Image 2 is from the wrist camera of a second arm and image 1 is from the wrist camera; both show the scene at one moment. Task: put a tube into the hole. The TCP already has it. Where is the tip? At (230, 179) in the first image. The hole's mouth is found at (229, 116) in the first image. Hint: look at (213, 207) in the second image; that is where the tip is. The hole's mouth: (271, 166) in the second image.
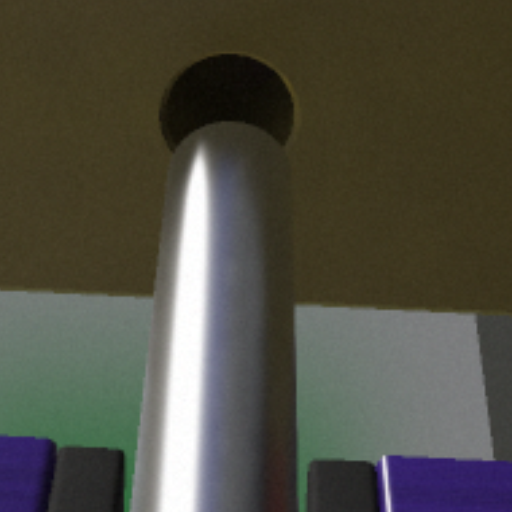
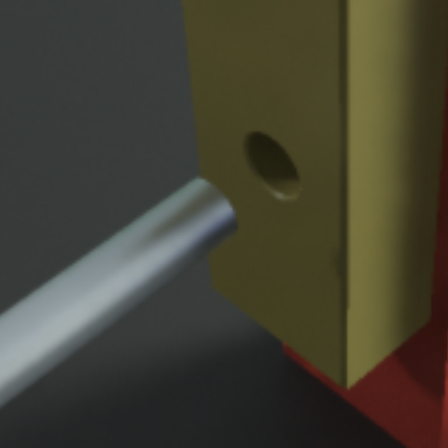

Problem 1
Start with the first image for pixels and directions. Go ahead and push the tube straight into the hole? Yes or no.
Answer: Yes. It's lined up and straight, so guide it straight in.
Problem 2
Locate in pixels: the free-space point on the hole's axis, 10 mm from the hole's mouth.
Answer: (225, 196)
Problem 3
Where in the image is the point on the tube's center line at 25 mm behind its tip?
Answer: (217, 445)
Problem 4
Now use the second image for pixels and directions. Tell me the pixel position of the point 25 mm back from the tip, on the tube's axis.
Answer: (7, 356)
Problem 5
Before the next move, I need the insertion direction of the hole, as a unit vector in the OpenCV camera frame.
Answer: [0.74, -0.53, 0.41]
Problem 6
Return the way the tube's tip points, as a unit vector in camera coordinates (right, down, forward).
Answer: [0.74, -0.53, 0.41]
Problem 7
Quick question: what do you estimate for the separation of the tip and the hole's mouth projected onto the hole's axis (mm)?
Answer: 7.7 mm
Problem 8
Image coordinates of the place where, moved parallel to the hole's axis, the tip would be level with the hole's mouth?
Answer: (270, 166)
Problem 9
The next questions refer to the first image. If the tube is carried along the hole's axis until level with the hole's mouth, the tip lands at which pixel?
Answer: (232, 119)
